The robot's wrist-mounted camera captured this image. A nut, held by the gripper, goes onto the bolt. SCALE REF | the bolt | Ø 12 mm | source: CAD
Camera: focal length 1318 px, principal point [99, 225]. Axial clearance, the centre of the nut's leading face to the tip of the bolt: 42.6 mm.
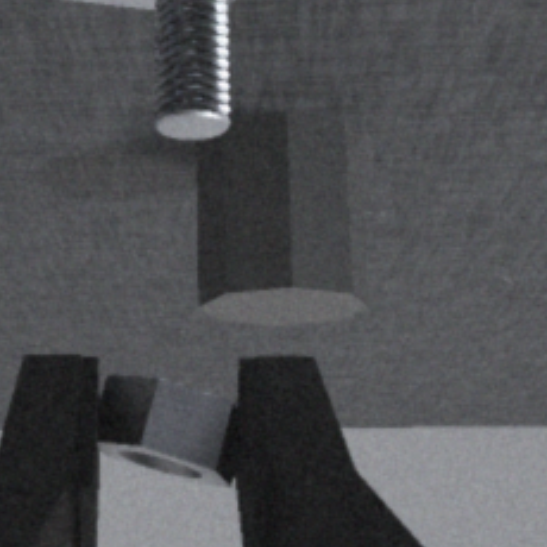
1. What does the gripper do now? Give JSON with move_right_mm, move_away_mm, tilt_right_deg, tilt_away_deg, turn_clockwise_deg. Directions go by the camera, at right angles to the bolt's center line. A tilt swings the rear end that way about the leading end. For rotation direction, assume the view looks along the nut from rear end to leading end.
{"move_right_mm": 2.5, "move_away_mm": 0.8, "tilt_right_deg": 15, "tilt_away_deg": 3, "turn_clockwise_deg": 0}
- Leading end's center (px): [178, 397]
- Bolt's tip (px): [192, 127]
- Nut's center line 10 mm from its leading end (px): [160, 463]
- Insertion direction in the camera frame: [0.01, -0.96, 0.29]
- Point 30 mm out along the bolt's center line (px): [194, 314]
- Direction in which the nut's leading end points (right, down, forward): [0.28, -0.91, 0.31]
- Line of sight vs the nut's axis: 78.3°
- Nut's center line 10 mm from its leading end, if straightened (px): [178, 466]
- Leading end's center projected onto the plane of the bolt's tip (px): [176, 126]
